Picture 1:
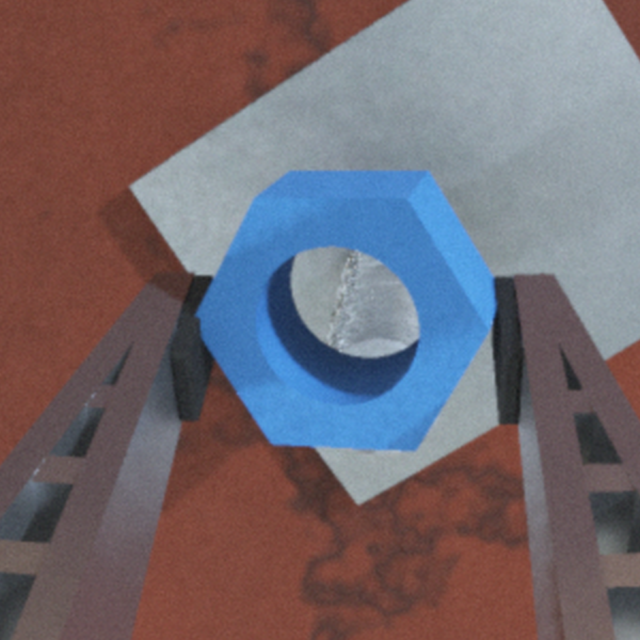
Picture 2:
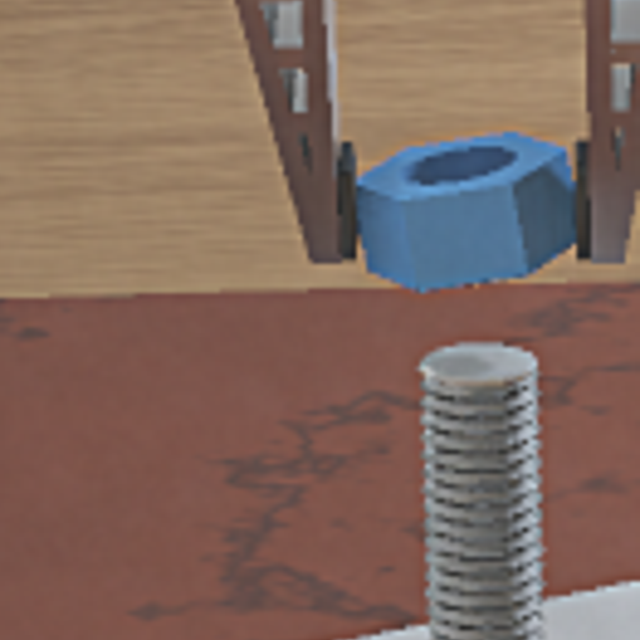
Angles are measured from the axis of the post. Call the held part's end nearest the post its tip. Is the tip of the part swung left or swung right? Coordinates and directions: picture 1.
It's swung right.
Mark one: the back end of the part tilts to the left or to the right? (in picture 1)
left
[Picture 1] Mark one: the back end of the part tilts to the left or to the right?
left
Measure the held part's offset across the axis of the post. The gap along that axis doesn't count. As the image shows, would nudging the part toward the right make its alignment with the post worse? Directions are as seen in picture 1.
No
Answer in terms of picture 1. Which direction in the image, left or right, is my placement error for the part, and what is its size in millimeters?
Left, 3.4 mm
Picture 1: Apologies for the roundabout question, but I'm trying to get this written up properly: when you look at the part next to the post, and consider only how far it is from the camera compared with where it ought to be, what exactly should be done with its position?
Move it farther from the camera
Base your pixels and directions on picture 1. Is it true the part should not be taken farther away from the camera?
No
